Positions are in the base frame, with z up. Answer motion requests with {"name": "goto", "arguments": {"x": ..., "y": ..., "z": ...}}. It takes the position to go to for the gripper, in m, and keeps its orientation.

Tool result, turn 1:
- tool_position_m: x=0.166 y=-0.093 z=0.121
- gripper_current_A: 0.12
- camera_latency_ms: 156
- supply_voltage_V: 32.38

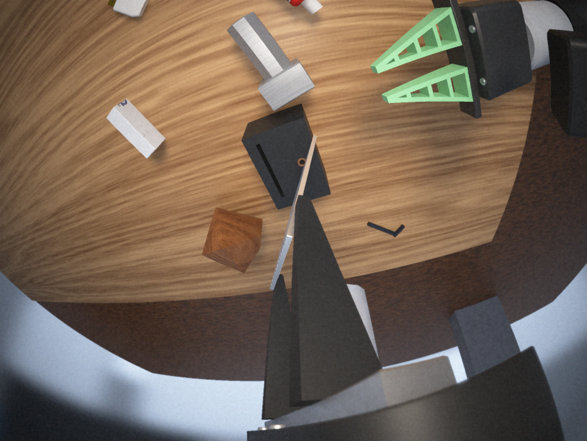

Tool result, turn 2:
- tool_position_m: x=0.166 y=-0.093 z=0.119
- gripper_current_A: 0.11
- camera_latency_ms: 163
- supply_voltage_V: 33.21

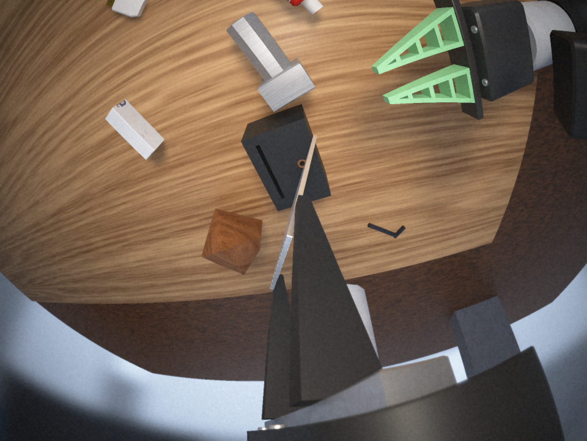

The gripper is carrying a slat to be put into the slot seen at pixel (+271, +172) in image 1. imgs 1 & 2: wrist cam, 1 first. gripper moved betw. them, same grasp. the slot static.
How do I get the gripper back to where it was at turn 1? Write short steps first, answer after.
Now at x=0.166 y=-0.093 z=0.119
Move by x=0.000 y=0.000 z=0.002
x: 0.166 + 0.000 = 0.166
y: -0.093 + 0.000 = -0.093
z: 0.119 + 0.002 = 0.121
=> {"name": "goto", "arguments": {"x": 0.166, "y": -0.093, "z": 0.121}}
